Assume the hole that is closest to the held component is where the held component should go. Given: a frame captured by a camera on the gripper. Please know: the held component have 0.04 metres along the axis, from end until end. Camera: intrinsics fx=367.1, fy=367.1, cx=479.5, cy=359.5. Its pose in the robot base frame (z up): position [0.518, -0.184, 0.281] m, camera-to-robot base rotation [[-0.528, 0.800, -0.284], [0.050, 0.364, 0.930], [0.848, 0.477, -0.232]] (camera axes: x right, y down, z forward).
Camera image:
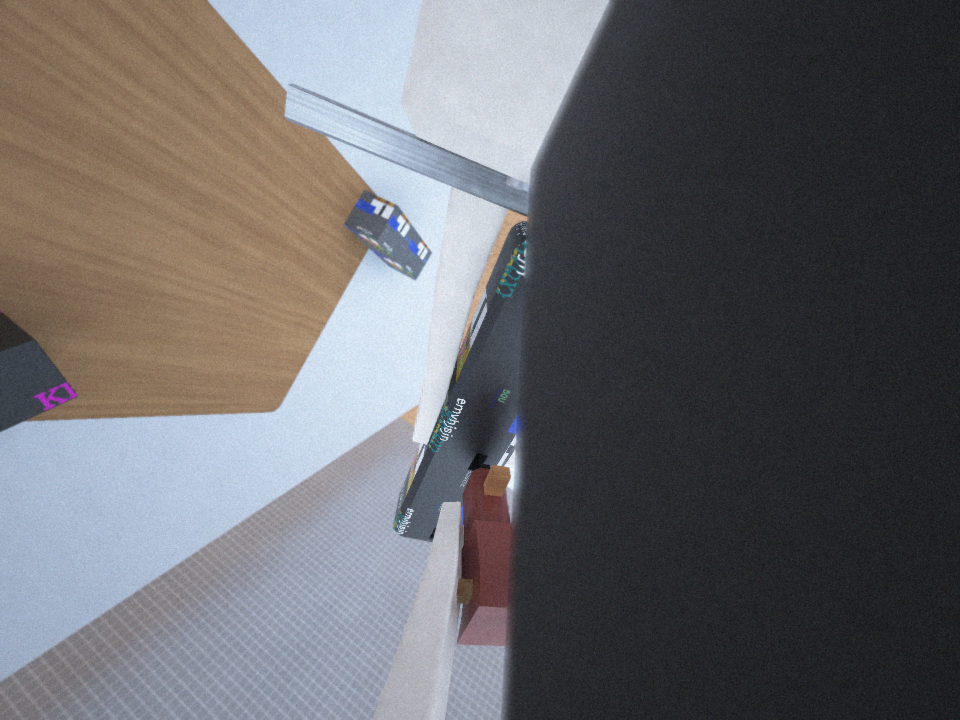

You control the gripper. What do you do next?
Swing the held component's tail end 3.1° left, pivoting on its tip. Roll it 5.5° clockwise, as seen from its tail end. Move the held component 0.0013 m left and 0.0006 m toward the camera. Then push it straight in.

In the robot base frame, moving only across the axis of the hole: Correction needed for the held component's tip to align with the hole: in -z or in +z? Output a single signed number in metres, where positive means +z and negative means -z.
-0.0012

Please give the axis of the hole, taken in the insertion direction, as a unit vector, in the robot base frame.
[-0.70, 0.54, -0.47]

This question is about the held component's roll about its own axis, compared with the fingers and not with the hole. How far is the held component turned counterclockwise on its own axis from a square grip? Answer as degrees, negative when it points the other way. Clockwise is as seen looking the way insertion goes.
-16.7

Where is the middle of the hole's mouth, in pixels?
(477, 462)

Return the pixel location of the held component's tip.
(482, 471)

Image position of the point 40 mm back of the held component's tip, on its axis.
(493, 625)

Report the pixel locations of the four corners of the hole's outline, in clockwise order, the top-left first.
(477, 453), (487, 456), (478, 471), (468, 469)

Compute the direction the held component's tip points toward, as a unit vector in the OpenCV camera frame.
[-0.06, -0.57, 0.82]

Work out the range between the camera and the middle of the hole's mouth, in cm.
11.7 cm

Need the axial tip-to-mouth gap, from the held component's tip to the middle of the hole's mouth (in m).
0.0028 m

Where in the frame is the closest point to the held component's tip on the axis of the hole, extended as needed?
(477, 470)

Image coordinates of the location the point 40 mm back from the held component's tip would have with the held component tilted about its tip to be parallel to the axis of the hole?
(483, 627)

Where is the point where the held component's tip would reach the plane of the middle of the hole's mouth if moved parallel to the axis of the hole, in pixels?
(482, 464)

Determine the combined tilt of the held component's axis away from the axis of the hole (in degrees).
3.2°
